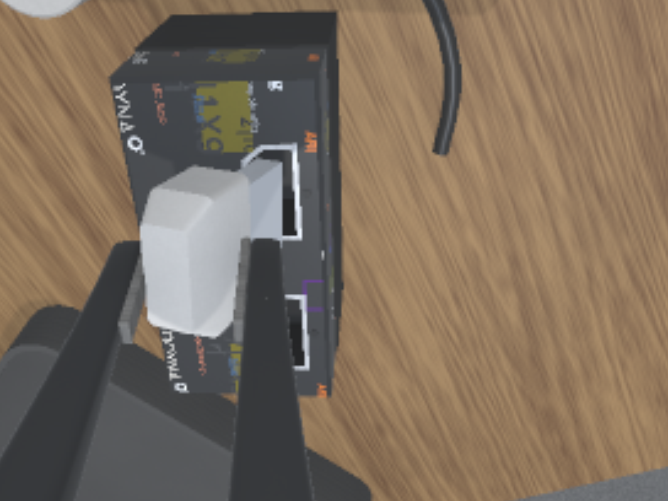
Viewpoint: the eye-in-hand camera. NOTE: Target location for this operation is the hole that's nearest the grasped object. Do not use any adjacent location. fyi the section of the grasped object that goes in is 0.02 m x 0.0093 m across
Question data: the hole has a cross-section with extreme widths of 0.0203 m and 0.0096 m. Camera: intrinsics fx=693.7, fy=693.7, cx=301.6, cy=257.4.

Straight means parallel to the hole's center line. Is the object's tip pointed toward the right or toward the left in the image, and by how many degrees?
Toward the right, 17.5°

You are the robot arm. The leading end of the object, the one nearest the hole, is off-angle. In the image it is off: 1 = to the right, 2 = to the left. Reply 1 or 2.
1

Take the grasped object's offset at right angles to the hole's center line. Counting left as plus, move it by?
-1.3 mm

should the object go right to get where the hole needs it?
yes
